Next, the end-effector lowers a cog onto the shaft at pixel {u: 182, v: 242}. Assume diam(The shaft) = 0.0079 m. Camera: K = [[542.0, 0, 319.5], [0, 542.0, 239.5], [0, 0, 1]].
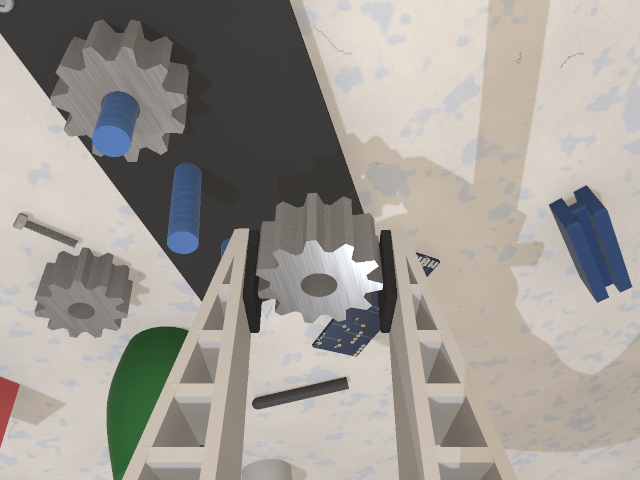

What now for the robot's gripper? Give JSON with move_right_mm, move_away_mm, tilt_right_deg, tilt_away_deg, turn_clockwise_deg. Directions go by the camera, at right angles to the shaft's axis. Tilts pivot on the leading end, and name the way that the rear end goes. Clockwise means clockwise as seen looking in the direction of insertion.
{"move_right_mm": -34.6, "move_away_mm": 2.1, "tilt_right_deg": 8, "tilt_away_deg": -3, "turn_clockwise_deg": 0}
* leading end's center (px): (319, 237)
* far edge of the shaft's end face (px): (184, 253)
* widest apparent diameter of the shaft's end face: 32 px
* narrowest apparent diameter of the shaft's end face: 23 px
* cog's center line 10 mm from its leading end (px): (319, 267)
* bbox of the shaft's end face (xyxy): [167, 231, 198, 253]
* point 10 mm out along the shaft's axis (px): (180, 270)
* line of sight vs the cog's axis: 45°
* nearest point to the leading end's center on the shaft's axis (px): (182, 252)
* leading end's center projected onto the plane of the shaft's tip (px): (317, 228)
